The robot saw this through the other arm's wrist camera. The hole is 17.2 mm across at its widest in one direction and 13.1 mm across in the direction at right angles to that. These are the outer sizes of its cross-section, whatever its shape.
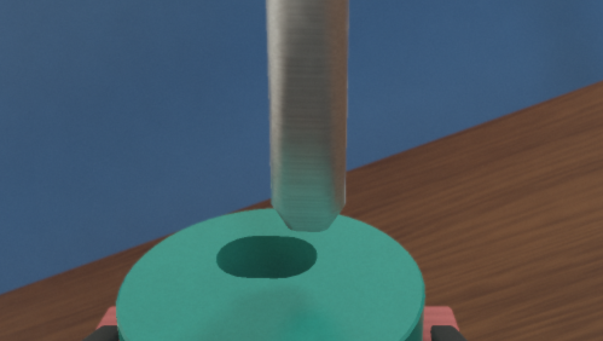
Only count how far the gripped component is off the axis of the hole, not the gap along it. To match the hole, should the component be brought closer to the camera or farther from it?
Farther
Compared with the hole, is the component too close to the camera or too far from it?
Too close
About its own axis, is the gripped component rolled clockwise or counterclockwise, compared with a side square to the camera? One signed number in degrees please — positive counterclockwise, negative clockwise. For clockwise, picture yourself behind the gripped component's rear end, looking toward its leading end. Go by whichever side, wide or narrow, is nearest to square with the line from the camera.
-4
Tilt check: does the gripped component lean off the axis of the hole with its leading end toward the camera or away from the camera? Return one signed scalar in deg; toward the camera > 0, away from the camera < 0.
-1
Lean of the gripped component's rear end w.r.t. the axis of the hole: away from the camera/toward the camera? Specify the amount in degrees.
Toward, 1°
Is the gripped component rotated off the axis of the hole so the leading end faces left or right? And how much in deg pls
Left, 1°
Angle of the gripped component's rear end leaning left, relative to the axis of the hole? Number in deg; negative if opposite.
-1
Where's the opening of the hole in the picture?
(266, 255)
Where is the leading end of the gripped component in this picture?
(308, 224)
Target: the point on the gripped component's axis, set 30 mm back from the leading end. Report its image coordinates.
(307, 37)
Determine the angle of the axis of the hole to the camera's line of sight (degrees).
58°
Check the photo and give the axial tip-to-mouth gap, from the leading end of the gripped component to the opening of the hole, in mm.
9.0 mm
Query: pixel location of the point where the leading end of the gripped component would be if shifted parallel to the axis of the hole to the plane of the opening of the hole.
(309, 273)
